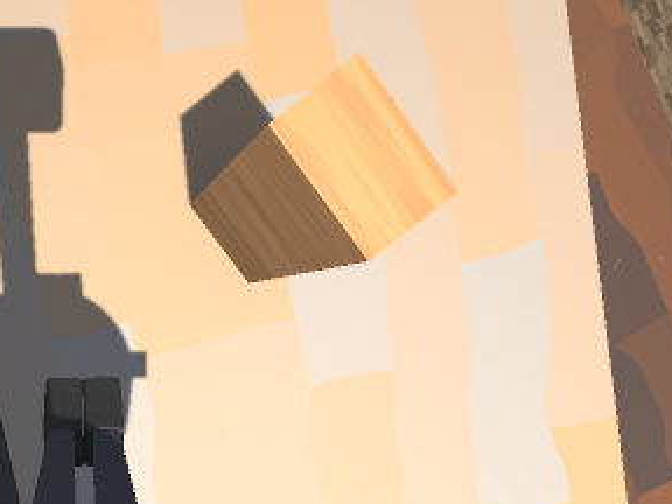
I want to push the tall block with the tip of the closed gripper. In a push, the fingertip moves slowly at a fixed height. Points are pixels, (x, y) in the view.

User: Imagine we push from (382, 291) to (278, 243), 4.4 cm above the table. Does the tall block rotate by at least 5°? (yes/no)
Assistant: yes
